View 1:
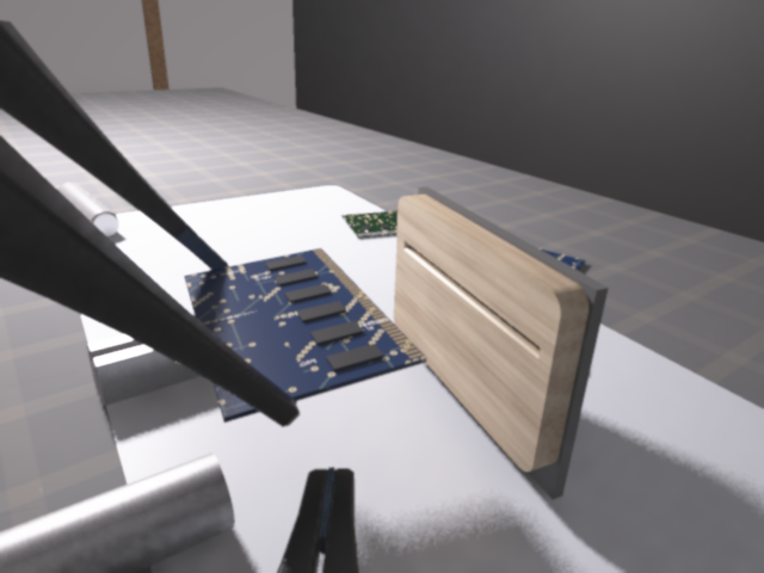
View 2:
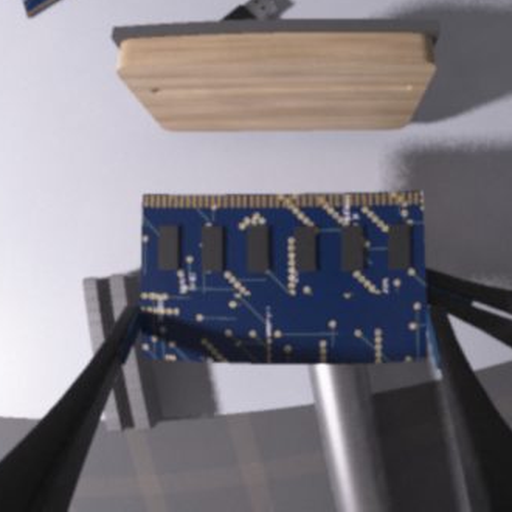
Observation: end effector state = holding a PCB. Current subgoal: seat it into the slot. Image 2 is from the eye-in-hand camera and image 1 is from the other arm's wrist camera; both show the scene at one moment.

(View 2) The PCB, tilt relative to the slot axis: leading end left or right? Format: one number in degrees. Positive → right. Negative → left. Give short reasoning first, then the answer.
Leading end at (278, 194)
50 mm back along its center line: (280, 358)
If it were straight, that would be at (279, 360)
The difference has a component of 1.3 px right
At about 3.39 px/mm, that's 1.3 / 3.39 = 0.4 mm
Its tail end leans asin(0.4 / 50) = 0° that way
Answer: 0

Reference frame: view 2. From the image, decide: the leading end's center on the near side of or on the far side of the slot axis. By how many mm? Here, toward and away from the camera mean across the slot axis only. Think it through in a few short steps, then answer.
View 2: leading end at (278, 194), slot at (278, 88)
View 1: leading end at (363, 293), slot at (459, 288)
Let g be the gap along the axis, d the offset away from view 2's camera, and s the offset to the right in view 2
s ≈ 0.4 mm
In view 2 it looks 31.8 mm out along the axis: 0.91 g + 0.4 d = 31.8
In view 1 it looks -4.1 mm across the axis (down is positive): 0.83 d + 0.56 s = -4.1
Solving: g = 37.2 mm, d = -5.2 mm
Answer: Near side, 5.2 mm

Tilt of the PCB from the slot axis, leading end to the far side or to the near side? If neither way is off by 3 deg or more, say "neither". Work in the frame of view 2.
Near side

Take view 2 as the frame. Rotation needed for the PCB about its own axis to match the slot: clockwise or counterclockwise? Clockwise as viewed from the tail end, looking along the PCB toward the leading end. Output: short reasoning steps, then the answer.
Across its leading end, its midline runs from (149, 194) to (415, 191)
Matched to the slot, that would run from (148, 193) to (414, 191)
So it's rolled about 2° counterclockwise
Answer: Clockwise
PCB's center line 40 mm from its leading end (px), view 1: (240, 322)
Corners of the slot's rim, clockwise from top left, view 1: (406, 243), (536, 346), (534, 353), (405, 249)
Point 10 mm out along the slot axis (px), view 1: (434, 293)
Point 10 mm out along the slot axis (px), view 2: (278, 116)
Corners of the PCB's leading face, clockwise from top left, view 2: (148, 194), (415, 190), (414, 191), (150, 194)
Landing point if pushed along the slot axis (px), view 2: (280, 82)
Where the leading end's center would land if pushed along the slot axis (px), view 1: (461, 276)

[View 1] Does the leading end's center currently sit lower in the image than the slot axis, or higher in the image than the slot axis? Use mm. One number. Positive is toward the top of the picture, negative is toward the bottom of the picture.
+4.1
